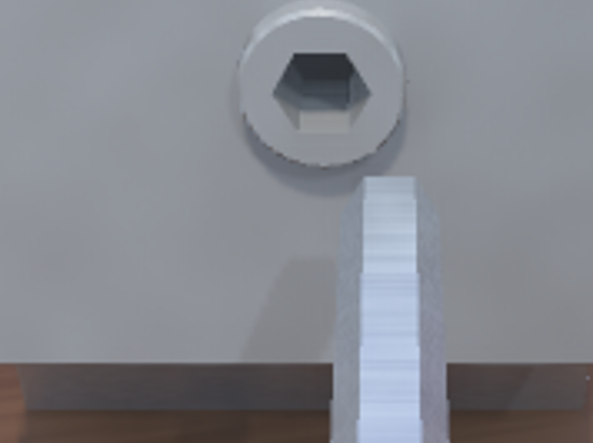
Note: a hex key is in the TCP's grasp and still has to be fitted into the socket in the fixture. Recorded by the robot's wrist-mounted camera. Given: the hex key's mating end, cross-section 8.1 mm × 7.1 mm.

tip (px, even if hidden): (389, 211)
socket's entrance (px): (321, 93)
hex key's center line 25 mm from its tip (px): (389, 406)
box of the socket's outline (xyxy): [274, 52, 368, 133]
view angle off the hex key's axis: 32 degrees
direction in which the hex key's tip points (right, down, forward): [0.00, -0.73, 0.69]
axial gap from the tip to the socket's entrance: 1.17 cm
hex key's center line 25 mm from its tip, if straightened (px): (389, 407)
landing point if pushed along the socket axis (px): (389, 137)
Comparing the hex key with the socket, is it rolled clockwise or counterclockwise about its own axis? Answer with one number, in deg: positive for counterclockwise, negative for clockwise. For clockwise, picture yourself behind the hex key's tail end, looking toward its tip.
0
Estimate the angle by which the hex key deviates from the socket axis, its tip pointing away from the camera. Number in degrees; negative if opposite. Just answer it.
0
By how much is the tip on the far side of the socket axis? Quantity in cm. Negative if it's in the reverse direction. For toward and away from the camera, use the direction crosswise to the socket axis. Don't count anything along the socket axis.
0.39
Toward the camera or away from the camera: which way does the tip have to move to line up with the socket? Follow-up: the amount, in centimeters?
toward, 0.39 cm
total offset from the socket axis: 0.72 cm
